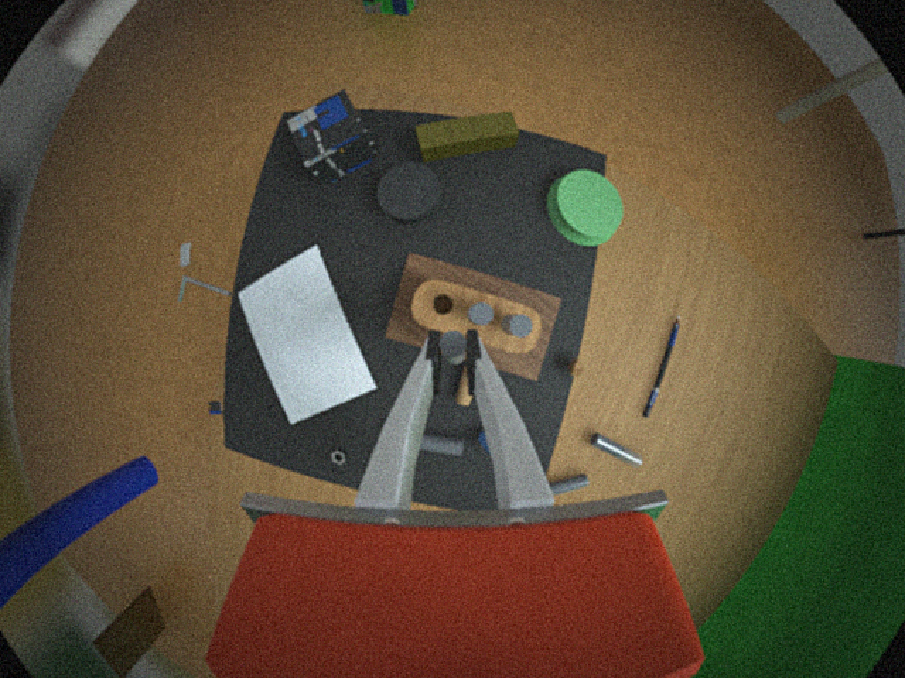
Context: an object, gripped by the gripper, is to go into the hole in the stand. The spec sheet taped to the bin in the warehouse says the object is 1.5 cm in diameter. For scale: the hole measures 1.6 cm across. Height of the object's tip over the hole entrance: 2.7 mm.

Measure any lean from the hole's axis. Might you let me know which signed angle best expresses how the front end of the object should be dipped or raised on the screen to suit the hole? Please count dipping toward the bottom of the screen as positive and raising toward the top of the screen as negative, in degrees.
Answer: -12°
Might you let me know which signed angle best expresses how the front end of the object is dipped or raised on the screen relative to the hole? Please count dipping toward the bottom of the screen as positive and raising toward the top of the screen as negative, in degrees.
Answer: +12°
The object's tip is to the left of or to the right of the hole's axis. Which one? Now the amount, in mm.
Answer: 8.8 mm right
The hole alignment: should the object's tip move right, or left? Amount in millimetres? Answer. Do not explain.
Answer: 8.8 mm left
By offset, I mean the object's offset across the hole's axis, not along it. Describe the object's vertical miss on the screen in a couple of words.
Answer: Too far down
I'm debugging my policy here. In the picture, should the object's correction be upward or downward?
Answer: Upward
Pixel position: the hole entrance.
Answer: [442, 304]
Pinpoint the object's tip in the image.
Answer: [454, 354]
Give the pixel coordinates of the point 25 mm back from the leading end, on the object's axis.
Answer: [454, 351]
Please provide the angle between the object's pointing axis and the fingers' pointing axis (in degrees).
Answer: 34
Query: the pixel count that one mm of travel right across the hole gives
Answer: 1.3
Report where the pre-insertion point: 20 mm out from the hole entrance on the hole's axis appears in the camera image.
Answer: [442, 303]
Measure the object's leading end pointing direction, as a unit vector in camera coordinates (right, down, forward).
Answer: [0.03, 0.08, 1.00]
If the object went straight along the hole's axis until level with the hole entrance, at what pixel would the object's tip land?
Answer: [454, 354]
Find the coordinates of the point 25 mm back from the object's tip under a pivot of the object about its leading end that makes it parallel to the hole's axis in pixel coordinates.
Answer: [454, 358]
